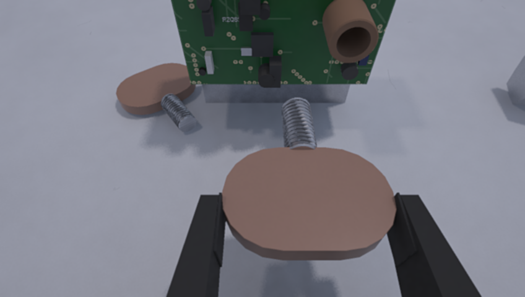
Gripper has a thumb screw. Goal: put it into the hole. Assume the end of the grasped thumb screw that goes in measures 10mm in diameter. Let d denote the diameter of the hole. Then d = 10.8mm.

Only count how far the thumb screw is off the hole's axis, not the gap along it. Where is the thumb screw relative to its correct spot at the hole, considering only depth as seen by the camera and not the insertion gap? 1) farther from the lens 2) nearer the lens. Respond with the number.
1
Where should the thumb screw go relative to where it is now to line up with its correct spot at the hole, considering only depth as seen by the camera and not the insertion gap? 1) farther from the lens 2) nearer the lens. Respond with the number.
2
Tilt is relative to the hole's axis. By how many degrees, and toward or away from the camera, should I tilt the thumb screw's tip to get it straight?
3 degrees, toward the camera.
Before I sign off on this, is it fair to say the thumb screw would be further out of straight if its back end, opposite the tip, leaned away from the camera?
No
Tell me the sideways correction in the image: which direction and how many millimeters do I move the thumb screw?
Right, 22.4 mm
